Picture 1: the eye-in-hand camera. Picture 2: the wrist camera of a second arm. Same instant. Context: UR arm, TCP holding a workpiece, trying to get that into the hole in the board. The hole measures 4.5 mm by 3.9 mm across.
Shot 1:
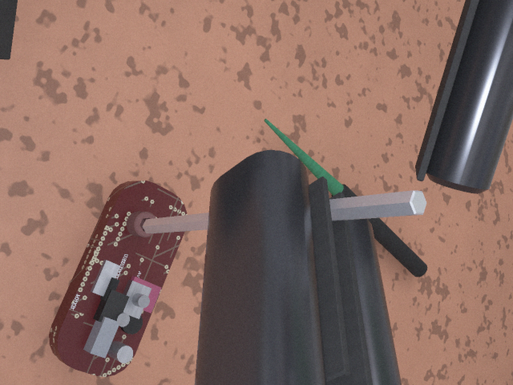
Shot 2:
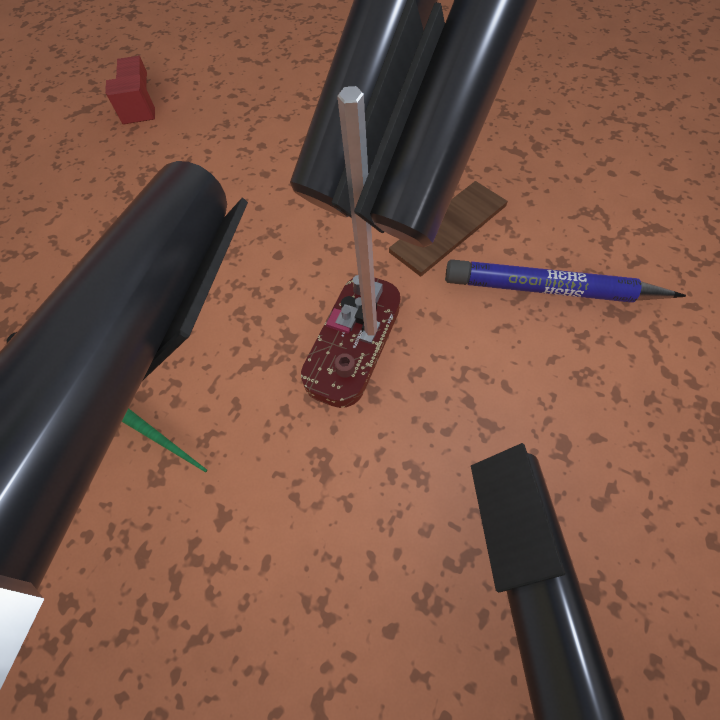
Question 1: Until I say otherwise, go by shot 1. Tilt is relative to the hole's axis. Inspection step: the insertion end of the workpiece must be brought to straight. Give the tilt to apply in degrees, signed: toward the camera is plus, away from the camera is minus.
-2°

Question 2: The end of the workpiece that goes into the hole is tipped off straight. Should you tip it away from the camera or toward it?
away

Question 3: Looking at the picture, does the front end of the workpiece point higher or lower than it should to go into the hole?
lower

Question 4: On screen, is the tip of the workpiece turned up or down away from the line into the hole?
down

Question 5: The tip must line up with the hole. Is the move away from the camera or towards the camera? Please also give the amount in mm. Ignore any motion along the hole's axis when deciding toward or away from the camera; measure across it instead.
10.3 mm away
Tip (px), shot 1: (149, 226)
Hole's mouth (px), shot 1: (146, 224)
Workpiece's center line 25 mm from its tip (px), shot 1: (202, 221)
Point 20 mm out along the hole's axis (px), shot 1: (179, 227)
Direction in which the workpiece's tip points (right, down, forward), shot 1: [-0.62, 0.08, 0.78]
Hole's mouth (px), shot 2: (344, 361)
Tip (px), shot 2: (371, 330)
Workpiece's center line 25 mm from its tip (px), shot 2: (367, 291)
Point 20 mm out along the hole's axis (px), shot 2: (340, 334)
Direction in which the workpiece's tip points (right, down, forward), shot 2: [0.06, 0.38, 0.92]
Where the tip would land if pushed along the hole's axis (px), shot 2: (371, 361)
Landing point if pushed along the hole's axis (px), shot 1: (114, 223)

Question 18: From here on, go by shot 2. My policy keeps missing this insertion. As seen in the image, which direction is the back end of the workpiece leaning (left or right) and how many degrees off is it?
Left, 2 degrees

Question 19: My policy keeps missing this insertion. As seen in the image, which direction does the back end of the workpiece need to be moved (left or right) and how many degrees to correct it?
Right, 2 degrees
